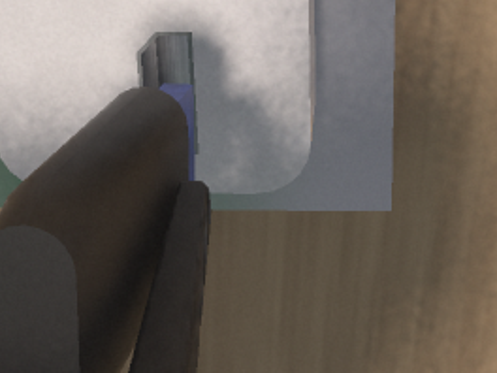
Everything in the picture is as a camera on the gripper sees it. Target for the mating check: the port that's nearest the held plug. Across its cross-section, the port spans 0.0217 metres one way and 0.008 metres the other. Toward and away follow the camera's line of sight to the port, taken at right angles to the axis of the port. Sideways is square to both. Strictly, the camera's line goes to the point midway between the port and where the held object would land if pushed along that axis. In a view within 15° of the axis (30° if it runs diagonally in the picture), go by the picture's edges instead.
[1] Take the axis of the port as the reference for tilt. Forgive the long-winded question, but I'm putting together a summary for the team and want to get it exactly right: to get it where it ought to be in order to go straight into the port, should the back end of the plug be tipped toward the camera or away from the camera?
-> Away

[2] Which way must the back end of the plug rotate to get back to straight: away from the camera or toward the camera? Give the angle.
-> Away from the camera, 6°

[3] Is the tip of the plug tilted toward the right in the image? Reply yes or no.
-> yes

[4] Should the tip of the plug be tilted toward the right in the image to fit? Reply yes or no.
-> no

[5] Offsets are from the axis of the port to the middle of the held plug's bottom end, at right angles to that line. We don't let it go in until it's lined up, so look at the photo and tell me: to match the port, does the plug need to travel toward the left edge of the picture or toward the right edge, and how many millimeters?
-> Toward the left edge, 4.1 mm

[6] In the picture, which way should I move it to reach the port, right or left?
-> left
